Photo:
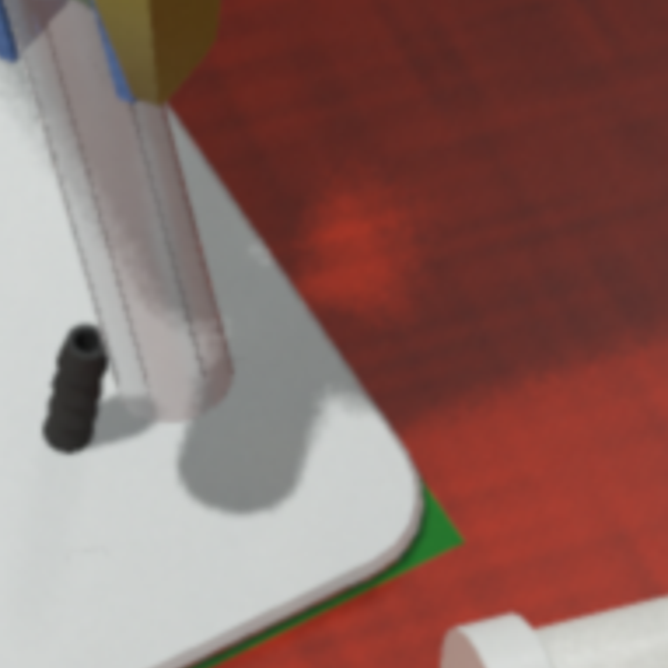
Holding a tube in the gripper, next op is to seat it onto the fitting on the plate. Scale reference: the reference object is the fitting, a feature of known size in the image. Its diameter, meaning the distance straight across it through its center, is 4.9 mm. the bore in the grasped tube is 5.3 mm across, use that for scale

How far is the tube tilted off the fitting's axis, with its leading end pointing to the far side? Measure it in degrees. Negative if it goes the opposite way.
-8.3
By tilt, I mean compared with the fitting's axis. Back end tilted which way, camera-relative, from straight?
Away from the camera.
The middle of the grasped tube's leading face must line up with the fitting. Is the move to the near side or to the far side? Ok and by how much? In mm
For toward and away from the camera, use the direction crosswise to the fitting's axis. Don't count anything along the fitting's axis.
4.4 mm to the far side
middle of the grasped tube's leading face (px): (176, 381)
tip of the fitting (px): (87, 341)
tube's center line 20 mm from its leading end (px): (134, 229)
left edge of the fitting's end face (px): (66, 336)
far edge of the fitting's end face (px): (91, 324)
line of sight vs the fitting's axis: 32.5 degrees
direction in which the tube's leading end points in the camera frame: [0.13, 0.73, 0.67]
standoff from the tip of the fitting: 3.5 mm
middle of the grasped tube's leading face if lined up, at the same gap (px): (91, 321)
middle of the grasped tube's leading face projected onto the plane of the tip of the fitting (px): (171, 401)
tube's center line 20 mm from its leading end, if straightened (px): (205, 262)
